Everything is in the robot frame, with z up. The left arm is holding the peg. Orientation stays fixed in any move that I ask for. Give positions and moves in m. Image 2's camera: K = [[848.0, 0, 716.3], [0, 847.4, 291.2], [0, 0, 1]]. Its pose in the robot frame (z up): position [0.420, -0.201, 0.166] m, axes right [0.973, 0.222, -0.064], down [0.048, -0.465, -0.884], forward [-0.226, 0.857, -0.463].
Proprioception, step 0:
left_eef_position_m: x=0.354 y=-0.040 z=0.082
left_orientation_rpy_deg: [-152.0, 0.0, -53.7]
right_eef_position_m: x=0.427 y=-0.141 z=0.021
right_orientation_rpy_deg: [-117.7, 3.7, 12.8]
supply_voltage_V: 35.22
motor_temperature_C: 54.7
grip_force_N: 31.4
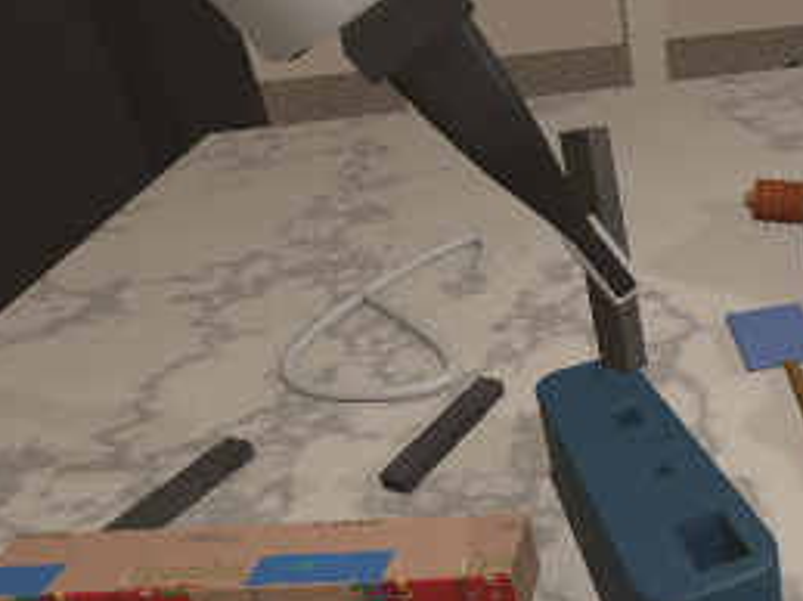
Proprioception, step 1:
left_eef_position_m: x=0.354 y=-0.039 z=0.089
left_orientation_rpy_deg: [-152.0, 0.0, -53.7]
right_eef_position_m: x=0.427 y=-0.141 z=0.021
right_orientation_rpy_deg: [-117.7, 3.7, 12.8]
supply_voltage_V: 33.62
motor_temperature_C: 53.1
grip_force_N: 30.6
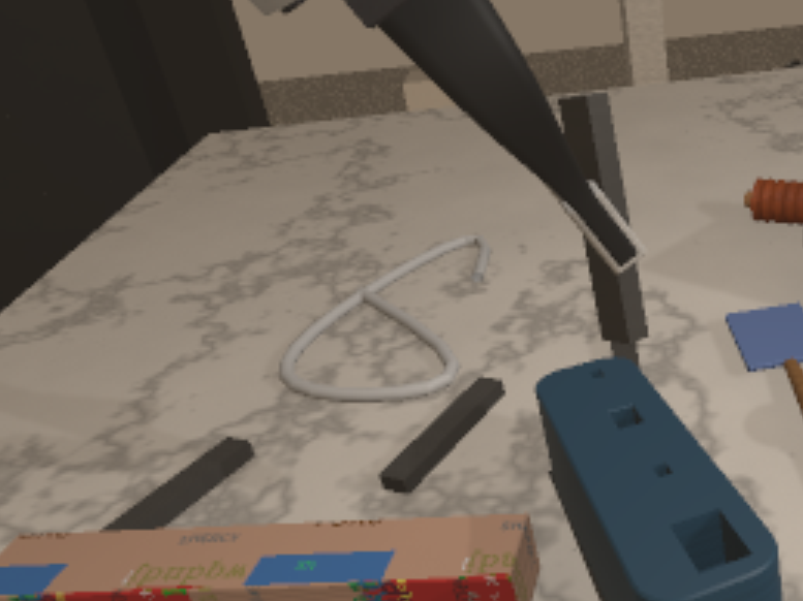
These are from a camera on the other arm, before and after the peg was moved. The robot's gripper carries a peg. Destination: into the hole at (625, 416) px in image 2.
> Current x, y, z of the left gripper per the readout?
x=0.354 y=-0.039 z=0.089
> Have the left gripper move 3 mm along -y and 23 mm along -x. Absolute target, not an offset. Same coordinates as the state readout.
x=0.331 y=-0.042 z=0.089
